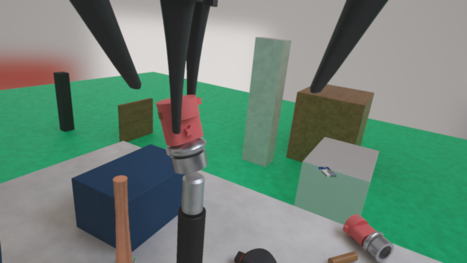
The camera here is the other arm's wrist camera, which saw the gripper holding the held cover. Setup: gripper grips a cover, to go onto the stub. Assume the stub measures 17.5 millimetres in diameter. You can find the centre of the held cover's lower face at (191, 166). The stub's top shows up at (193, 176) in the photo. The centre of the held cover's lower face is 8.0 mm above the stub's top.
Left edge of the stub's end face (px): (185, 175)

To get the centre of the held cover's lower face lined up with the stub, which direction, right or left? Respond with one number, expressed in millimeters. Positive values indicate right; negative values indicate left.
2.5

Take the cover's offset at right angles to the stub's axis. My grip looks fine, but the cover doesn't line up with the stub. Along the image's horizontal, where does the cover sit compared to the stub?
To the left of it.
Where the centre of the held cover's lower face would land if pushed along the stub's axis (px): (190, 175)

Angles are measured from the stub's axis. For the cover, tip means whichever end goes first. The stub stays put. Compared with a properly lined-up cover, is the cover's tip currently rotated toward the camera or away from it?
The tip is rotated 6° toward the camera.
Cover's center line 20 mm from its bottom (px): (185, 142)
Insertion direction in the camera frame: [-0.09, 0.93, 0.34]

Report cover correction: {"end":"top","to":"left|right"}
{"end":"top","to":"right"}
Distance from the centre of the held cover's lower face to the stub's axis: 2.6 mm
